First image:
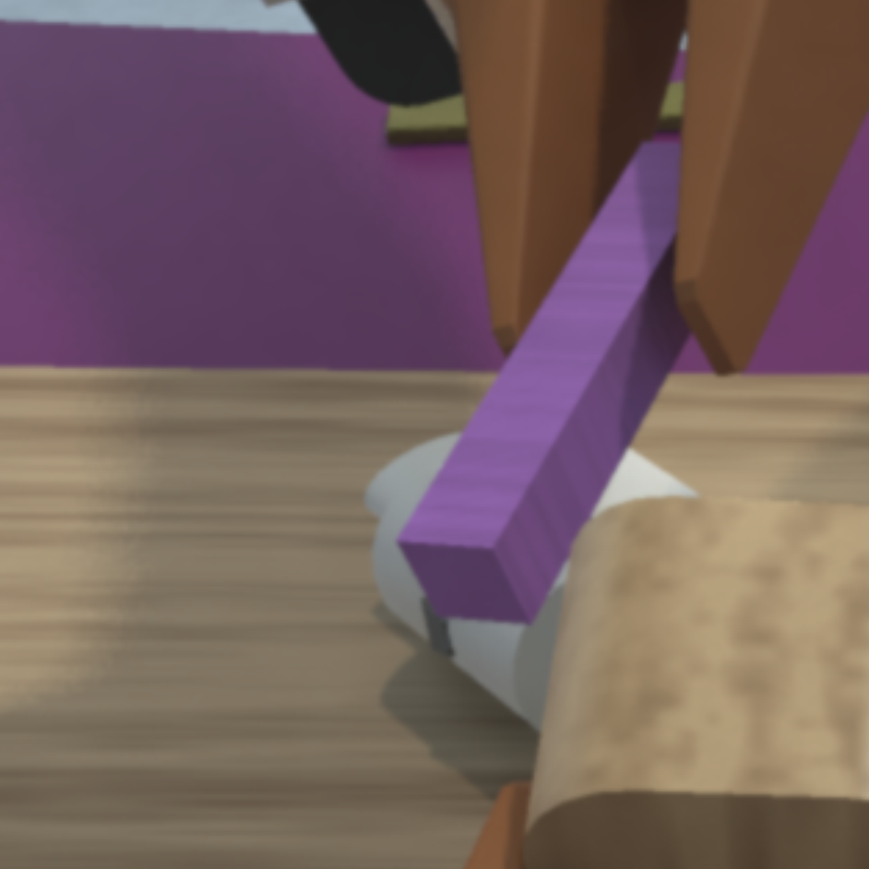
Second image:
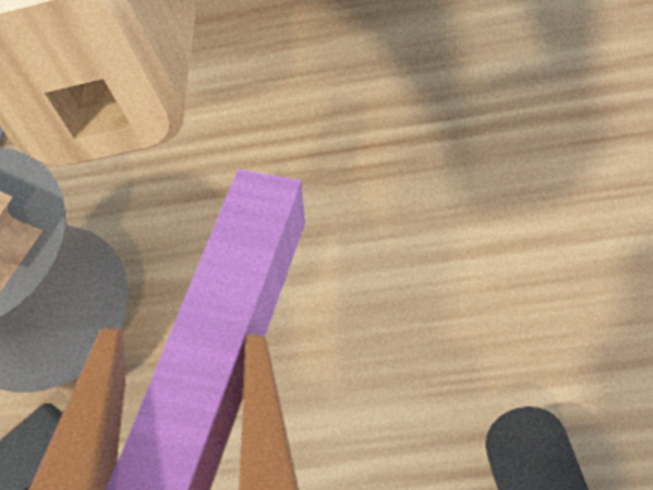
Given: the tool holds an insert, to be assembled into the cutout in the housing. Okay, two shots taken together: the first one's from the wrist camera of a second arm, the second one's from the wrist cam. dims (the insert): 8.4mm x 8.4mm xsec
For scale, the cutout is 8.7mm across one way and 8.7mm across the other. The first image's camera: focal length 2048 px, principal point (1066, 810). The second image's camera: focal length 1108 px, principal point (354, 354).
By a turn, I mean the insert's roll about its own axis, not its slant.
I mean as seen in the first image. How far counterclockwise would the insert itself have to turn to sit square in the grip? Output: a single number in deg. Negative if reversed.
7
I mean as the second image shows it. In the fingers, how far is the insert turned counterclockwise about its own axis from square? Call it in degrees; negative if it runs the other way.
7
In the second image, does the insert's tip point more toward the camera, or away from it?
away
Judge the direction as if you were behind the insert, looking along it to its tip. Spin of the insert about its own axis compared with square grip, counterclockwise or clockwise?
counterclockwise
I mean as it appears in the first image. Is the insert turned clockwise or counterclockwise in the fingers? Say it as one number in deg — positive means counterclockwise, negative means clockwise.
-7
